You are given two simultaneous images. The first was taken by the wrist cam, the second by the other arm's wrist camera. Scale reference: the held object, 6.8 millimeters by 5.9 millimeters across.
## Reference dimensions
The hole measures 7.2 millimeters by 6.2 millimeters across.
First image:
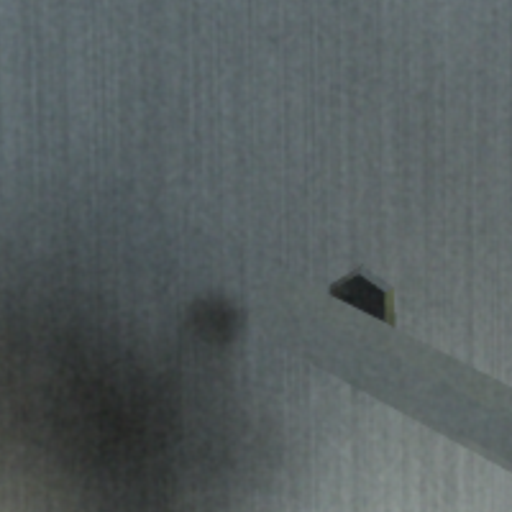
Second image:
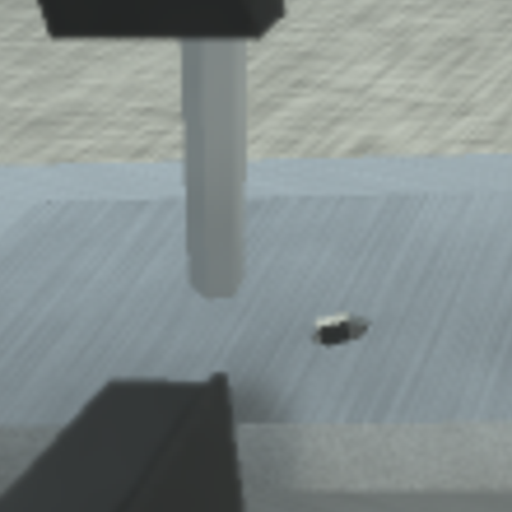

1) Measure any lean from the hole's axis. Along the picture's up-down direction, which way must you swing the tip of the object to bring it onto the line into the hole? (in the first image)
Downward
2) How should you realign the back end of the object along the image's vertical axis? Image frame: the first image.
Tilt it up
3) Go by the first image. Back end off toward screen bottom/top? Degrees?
Toward screen bottom, 27°
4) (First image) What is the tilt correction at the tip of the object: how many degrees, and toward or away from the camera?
15° away from the camera
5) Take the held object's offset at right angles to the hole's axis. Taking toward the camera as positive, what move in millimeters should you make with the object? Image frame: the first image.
-14 mm
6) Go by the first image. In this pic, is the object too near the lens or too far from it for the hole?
Too near
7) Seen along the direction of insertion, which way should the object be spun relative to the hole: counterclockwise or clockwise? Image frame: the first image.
It should be spun counterclockwise.
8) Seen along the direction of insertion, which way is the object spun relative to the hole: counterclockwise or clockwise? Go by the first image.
It's spun clockwise.
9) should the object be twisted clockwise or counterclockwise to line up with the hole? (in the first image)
counterclockwise
